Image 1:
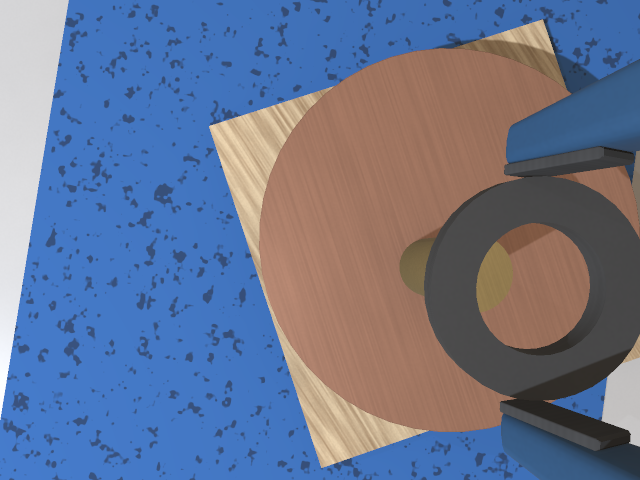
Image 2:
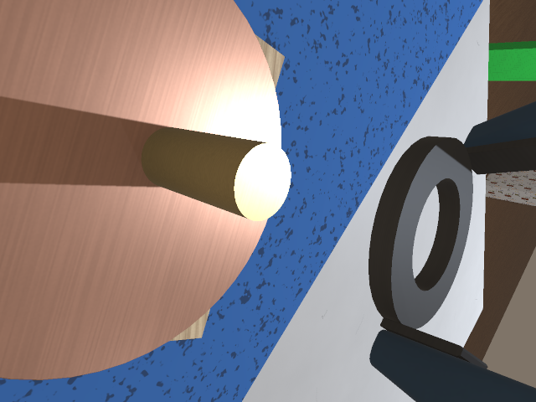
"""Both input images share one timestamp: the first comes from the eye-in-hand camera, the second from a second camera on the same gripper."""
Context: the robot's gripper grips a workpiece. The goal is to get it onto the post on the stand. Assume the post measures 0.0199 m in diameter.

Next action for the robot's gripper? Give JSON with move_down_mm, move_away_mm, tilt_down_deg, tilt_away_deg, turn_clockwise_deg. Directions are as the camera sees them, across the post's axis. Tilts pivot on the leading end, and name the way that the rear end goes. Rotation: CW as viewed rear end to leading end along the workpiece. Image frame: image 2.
{"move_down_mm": -1.4, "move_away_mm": -4.4, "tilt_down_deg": 3, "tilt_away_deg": 1, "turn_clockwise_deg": 0}
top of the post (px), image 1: (473, 273)
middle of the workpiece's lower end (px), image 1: (528, 285)
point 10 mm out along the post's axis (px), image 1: (489, 275)
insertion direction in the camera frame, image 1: [-0.03, 0.02, 1.00]
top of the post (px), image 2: (264, 182)
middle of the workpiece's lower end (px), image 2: (416, 230)
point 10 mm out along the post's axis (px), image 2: (294, 190)
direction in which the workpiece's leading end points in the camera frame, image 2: [-0.71, -0.17, 0.68]
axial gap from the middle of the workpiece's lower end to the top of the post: 0.0382 m
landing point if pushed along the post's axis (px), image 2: (274, 190)
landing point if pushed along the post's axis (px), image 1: (455, 274)
